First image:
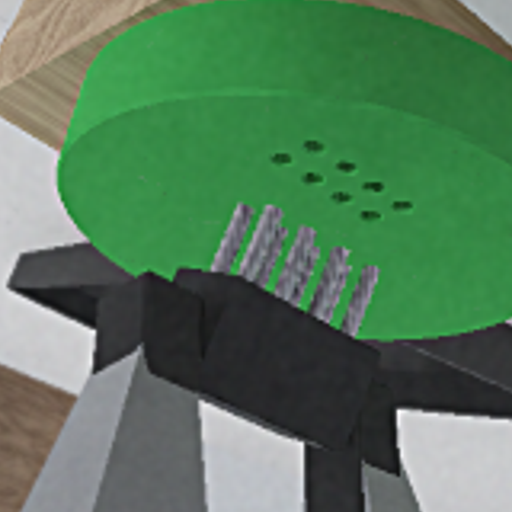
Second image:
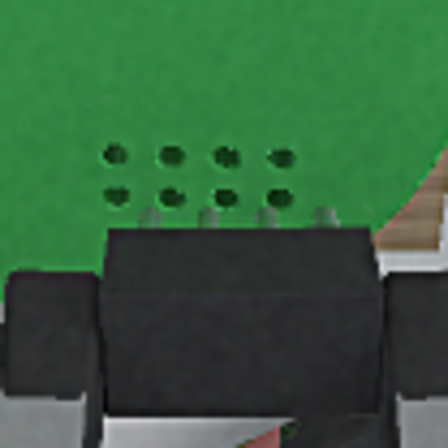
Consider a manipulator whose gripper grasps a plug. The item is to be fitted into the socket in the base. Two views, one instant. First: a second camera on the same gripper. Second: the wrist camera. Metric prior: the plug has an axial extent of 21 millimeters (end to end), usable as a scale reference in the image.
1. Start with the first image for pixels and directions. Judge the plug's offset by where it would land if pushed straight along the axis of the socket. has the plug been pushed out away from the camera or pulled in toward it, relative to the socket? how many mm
pulled in toward the camera, 2.4 mm
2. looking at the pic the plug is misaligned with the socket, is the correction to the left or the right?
to the right
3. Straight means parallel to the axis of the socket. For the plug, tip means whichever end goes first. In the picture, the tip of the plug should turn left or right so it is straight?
left
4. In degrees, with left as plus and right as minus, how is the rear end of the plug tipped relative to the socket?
+12°
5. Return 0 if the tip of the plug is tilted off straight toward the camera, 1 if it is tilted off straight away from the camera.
0
